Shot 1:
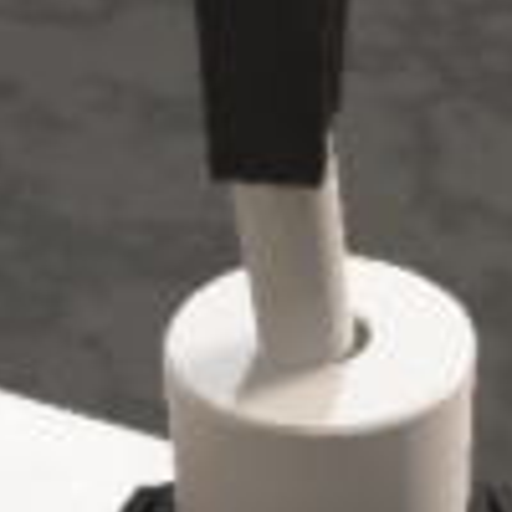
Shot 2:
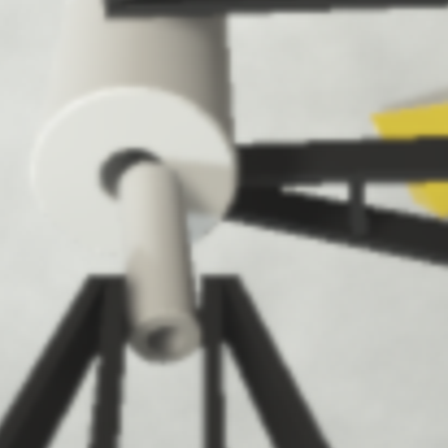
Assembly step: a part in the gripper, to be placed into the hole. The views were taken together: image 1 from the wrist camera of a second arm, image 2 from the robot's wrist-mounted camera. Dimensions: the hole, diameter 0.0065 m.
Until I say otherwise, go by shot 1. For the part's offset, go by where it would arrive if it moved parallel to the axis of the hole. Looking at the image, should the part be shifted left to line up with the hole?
No
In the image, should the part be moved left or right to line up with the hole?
Right
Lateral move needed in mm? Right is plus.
0.9 mm
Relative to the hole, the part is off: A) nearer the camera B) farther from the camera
A
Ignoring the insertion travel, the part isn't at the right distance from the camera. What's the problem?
It's too close to the camera.
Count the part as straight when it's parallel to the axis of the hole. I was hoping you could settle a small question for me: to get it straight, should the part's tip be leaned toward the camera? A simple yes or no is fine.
Yes
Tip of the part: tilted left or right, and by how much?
Right by 5°
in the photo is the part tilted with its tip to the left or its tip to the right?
right
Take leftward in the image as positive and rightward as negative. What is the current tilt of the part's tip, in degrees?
-5°
